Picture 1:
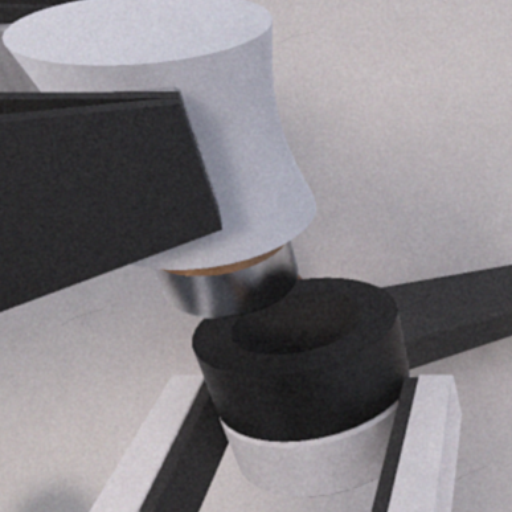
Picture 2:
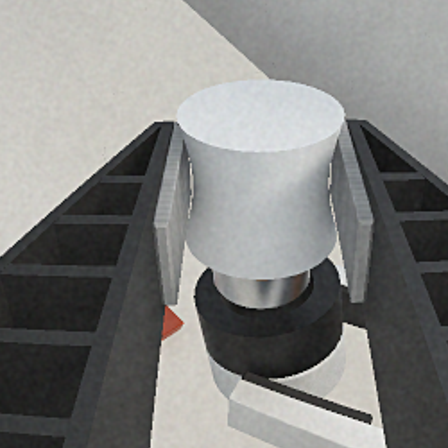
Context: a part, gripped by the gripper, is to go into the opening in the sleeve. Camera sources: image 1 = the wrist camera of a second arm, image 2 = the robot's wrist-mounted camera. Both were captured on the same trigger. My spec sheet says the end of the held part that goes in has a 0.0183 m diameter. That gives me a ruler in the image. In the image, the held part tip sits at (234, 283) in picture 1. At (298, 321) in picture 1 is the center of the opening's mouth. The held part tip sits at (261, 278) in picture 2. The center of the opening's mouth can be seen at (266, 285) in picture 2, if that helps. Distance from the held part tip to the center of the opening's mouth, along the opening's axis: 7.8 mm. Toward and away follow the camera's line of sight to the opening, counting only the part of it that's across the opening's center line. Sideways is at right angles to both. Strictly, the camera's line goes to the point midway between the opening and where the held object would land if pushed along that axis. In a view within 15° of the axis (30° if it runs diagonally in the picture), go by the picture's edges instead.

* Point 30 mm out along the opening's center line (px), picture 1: (241, 121)
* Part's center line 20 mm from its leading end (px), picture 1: (188, 150)
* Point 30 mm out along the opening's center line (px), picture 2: (247, 159)
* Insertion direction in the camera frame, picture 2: [0.11, 0.88, 0.46]
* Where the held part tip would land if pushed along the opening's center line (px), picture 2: (266, 308)
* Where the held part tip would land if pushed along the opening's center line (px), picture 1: (249, 329)

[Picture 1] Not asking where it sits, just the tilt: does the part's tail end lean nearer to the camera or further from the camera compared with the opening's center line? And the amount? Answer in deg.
7° nearer

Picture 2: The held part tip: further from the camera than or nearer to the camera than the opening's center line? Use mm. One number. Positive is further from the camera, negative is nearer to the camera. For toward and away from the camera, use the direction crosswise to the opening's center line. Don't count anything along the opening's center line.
-7.0

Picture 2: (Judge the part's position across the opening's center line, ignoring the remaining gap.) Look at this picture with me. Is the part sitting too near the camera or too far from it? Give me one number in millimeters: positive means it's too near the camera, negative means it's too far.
+7.0 mm
